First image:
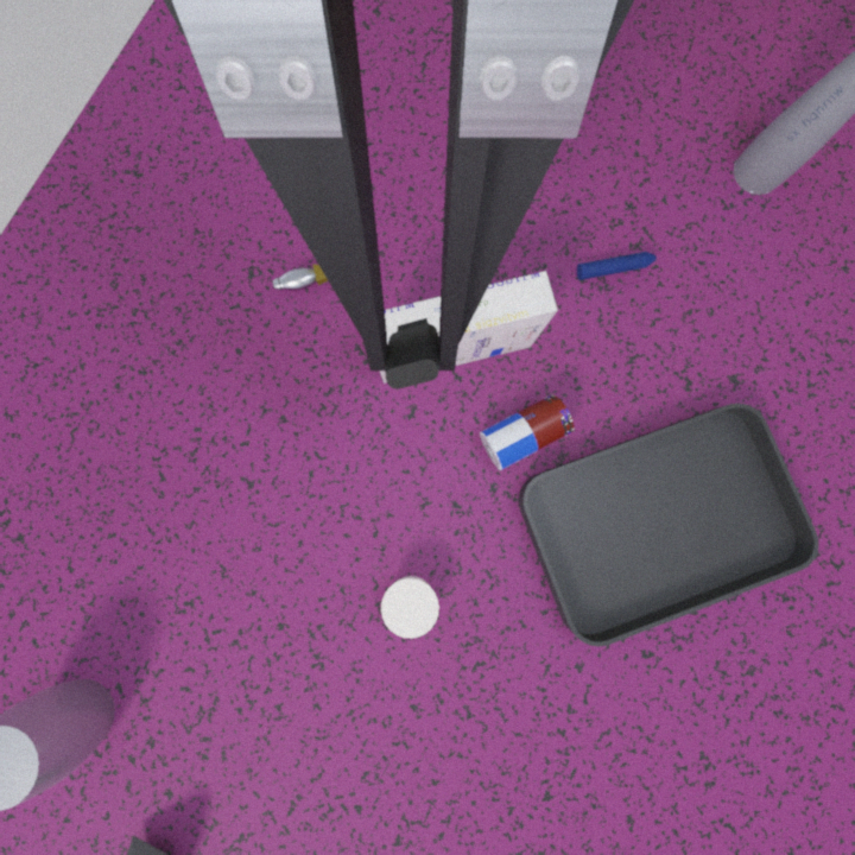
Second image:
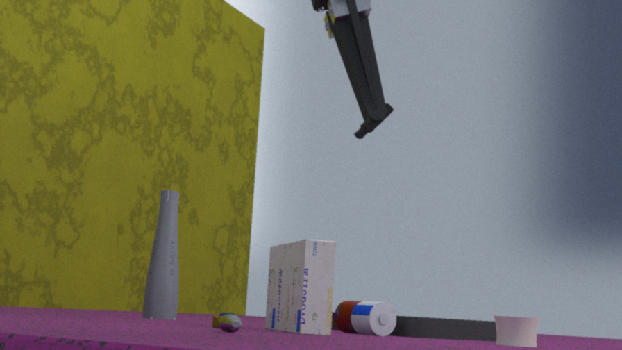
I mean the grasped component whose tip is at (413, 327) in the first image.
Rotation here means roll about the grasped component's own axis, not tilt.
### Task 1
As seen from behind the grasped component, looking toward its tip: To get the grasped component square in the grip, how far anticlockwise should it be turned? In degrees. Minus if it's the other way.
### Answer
-16
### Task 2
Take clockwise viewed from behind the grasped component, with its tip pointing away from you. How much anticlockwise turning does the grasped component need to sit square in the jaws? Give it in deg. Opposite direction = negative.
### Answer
-16
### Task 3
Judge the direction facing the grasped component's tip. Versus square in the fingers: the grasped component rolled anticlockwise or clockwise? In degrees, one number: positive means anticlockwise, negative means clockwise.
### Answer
-16
